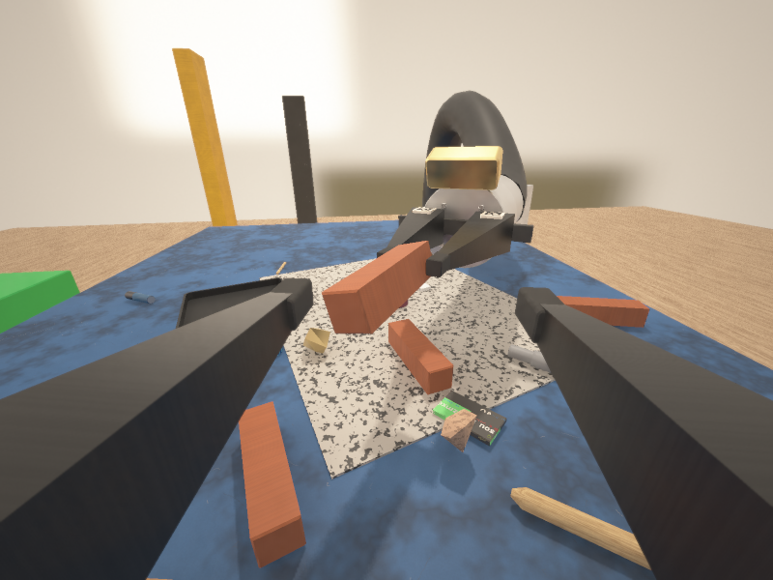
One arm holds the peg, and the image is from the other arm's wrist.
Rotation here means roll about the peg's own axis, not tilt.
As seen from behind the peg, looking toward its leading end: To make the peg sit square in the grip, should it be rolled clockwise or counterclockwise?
Counterclockwise

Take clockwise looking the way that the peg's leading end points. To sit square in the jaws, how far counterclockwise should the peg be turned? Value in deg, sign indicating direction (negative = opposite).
+15

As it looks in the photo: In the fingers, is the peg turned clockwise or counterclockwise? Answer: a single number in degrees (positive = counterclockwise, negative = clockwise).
+15

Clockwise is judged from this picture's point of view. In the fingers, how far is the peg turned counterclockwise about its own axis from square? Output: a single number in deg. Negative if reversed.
+15

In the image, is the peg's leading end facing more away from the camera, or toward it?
Toward
